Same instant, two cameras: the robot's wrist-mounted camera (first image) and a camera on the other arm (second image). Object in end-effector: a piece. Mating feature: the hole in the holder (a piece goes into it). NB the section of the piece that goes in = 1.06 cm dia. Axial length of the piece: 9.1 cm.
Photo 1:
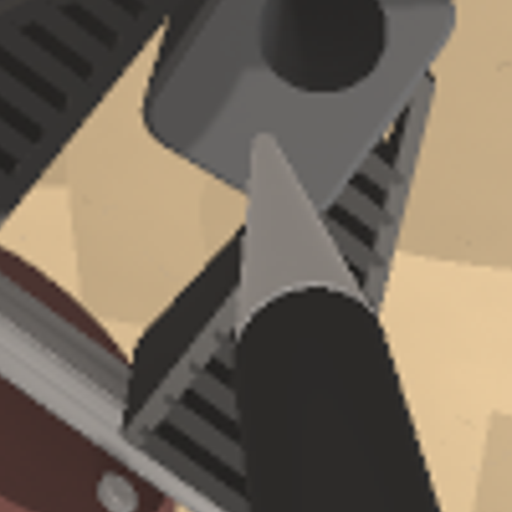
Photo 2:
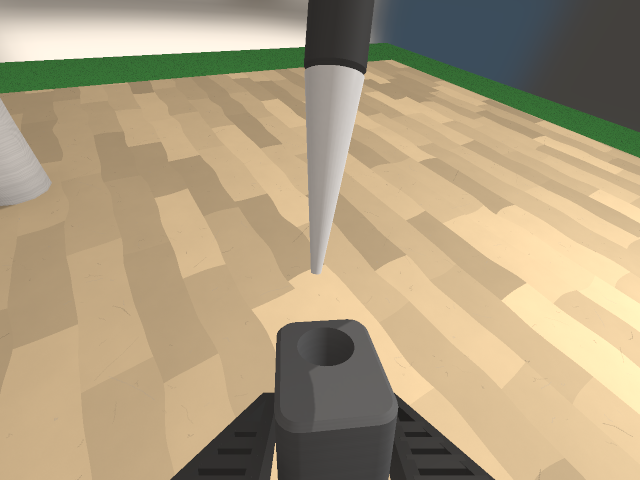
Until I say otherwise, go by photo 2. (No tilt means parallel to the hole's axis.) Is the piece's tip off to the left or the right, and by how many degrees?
The left, 5°
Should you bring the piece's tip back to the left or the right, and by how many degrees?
The right, 5°
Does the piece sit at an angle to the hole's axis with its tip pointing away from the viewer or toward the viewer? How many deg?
7° toward
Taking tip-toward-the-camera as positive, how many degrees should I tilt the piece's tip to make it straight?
-7 degrees
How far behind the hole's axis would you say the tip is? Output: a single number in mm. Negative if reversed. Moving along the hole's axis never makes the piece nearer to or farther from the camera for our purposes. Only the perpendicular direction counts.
-5.1
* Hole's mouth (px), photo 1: (322, 32)
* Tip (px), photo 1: (264, 143)
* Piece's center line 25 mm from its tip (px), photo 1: (291, 272)
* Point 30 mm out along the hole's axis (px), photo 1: (317, 158)
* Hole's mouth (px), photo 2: (325, 345)
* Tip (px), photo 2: (316, 272)
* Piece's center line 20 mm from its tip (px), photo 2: (325, 172)
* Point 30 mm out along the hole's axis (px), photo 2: (328, 228)
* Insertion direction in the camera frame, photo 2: [-0.01, 0.94, 0.34]
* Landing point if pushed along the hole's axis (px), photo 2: (315, 359)
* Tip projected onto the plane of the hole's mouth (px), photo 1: (274, 52)
